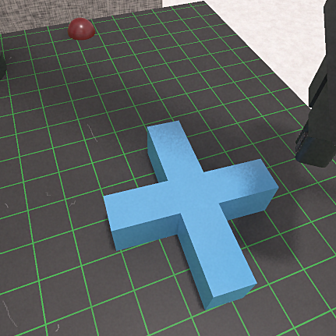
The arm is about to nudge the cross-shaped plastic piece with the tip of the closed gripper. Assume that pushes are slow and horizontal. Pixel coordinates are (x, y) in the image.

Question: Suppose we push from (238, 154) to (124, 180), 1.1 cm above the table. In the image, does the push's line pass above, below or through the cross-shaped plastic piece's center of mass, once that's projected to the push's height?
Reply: Above it

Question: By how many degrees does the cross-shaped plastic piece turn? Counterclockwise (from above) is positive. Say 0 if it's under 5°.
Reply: 48
